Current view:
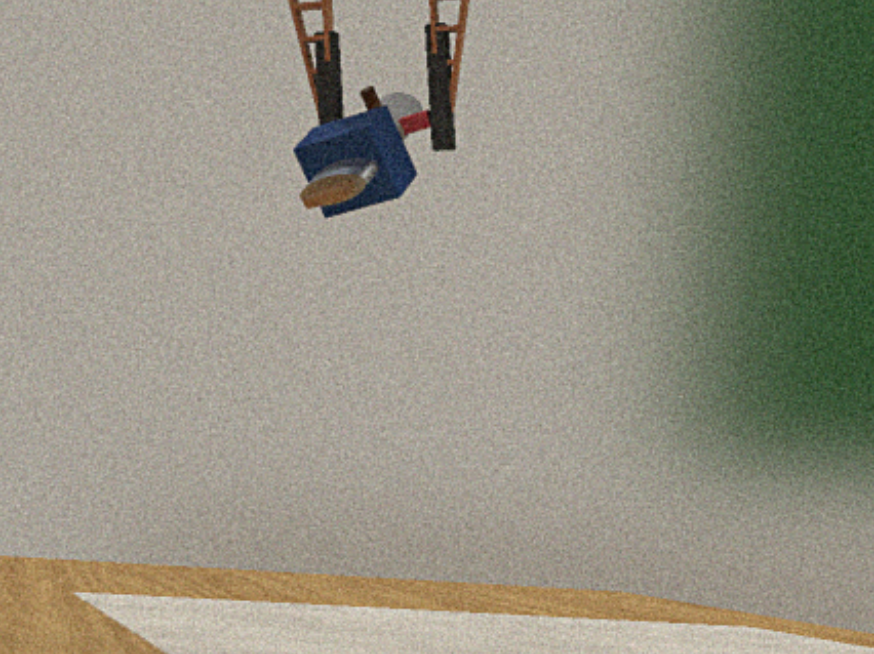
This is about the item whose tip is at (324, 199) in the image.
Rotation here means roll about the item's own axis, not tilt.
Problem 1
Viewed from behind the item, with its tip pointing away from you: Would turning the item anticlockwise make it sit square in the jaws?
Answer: yes

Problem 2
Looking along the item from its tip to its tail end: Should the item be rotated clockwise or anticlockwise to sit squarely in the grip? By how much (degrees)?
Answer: clockwise, 17°

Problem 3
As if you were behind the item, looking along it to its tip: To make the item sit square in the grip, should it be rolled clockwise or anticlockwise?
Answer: anticlockwise

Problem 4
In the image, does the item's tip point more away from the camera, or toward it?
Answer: toward
